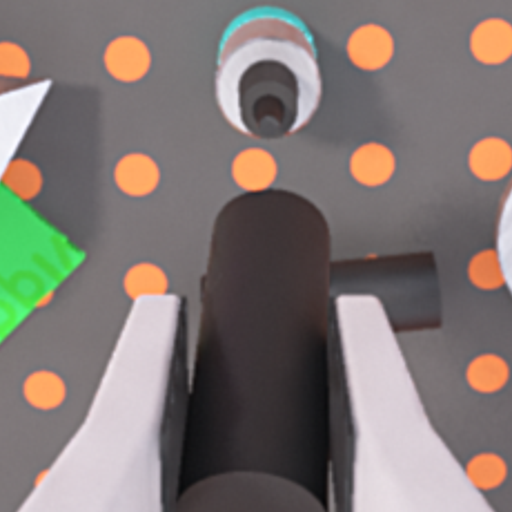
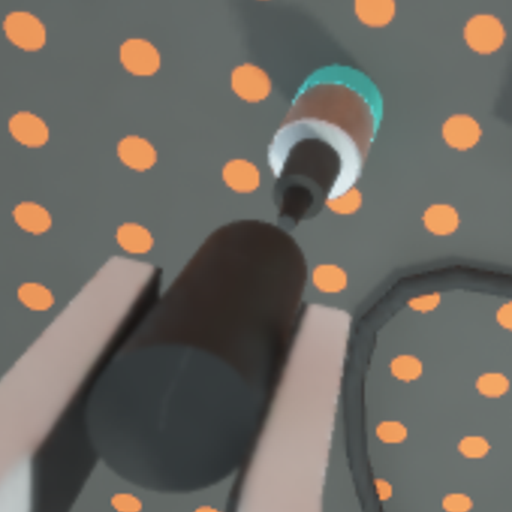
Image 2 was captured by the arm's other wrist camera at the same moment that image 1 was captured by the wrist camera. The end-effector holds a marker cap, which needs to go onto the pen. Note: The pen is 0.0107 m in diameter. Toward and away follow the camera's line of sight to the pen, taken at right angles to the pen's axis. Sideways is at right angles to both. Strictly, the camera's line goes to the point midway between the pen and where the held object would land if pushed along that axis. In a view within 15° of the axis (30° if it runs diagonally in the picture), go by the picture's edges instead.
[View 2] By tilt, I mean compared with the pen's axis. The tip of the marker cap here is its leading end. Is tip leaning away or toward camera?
away
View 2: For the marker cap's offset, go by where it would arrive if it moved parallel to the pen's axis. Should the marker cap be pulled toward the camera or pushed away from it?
pushed
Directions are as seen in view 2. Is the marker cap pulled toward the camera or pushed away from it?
pulled
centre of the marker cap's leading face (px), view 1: (271, 235)
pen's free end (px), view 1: (269, 126)
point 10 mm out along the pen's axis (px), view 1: (269, 144)
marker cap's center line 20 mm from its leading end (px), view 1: (263, 337)
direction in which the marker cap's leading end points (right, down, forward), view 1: [0.07, -0.57, 0.82]
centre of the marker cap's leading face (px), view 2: (252, 271)
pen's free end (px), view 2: (286, 223)
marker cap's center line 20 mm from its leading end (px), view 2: (226, 319)
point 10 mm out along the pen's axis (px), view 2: (272, 254)
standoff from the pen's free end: 26 mm
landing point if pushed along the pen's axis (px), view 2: (292, 186)
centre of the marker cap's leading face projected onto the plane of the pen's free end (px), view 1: (269, 174)
